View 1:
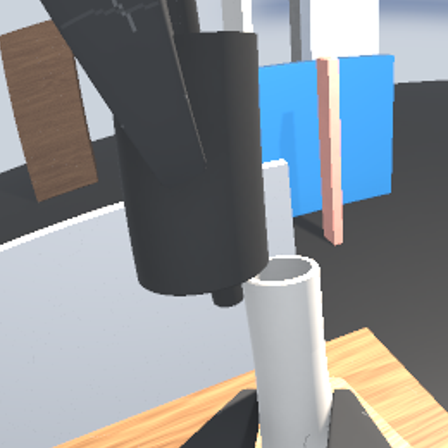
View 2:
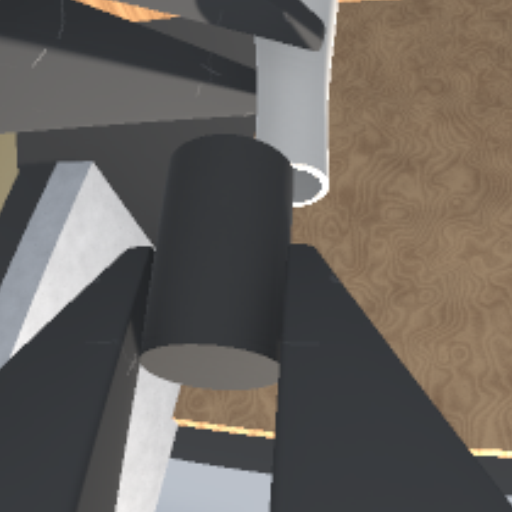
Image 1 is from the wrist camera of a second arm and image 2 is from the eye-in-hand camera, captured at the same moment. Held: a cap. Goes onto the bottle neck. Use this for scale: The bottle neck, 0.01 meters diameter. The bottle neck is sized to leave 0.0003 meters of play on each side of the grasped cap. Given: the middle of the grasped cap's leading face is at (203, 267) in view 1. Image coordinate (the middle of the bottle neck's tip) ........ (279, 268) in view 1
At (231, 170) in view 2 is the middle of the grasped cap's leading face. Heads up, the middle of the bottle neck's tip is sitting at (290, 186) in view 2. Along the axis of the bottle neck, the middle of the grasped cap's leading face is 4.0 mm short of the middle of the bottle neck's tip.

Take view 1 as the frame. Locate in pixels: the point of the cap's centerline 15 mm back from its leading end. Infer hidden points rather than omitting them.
(187, 130)

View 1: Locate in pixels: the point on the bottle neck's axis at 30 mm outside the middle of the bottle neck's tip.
(263, 24)

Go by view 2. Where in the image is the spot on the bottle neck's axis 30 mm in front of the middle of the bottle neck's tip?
(285, 412)

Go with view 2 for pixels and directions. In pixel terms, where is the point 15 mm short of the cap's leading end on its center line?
(219, 287)

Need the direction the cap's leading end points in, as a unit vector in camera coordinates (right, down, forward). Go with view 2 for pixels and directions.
[0.02, -0.83, 0.55]

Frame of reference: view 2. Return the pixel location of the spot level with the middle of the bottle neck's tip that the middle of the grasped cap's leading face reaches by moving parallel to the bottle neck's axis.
(233, 143)

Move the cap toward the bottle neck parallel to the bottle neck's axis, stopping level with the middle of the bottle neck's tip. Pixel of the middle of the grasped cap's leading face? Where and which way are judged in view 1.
(208, 300)

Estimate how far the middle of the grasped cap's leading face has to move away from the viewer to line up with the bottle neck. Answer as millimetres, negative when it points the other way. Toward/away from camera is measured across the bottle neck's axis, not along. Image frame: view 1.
7

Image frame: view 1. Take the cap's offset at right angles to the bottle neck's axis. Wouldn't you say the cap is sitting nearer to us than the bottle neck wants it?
Yes

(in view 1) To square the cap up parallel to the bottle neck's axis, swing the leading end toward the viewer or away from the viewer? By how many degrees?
1 degree toward
